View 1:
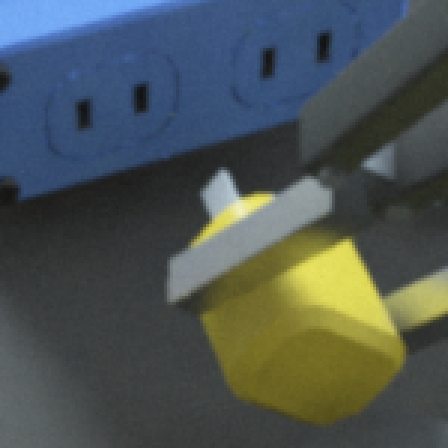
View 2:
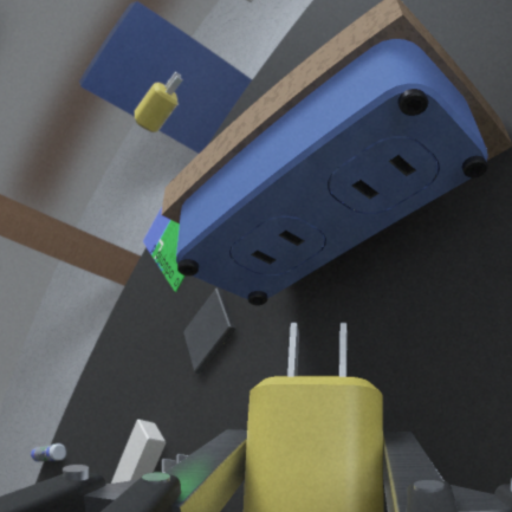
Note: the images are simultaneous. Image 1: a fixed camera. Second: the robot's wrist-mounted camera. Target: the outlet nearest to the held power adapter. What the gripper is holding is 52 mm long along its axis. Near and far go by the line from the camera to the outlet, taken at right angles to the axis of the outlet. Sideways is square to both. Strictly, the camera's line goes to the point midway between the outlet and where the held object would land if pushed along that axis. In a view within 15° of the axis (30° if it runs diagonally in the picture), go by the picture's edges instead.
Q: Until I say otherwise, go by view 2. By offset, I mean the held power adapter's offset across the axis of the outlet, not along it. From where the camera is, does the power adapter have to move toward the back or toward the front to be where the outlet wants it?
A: back
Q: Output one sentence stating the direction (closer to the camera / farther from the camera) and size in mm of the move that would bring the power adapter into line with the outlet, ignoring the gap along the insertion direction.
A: Move it 8 mm farther from the camera.
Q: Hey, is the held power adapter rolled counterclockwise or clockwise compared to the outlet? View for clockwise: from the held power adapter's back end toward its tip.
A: clockwise
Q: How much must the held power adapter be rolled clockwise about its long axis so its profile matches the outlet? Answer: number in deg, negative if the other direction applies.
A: -39.2
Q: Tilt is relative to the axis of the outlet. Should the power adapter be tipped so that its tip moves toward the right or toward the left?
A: Its tip should move toward the left.
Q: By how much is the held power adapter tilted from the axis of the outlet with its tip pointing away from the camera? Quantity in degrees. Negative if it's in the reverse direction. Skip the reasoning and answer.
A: -4.5
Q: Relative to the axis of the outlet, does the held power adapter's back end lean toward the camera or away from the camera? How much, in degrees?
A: 4.5° away
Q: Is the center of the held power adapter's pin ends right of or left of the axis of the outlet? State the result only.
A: right
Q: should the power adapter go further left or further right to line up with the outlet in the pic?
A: further left
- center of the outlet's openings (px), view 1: (112, 107)
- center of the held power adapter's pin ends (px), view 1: (238, 193)
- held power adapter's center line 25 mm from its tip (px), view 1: (276, 277)
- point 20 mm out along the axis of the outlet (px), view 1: (150, 166)
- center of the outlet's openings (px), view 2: (277, 248)
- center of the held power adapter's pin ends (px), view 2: (319, 327)
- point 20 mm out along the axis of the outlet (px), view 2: (279, 303)
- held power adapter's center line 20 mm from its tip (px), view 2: (316, 401)
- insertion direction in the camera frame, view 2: [-0.12, -0.87, 0.47]
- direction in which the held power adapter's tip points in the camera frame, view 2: [0.00, -0.91, 0.41]
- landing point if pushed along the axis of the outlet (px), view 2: (310, 229)
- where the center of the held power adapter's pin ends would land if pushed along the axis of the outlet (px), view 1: (171, 95)
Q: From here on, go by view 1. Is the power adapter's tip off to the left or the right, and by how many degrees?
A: The right, 6.6°
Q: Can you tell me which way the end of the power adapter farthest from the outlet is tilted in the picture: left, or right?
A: Left
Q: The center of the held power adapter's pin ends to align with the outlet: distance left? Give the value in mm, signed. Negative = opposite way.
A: 11
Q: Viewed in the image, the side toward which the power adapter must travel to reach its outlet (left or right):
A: Left
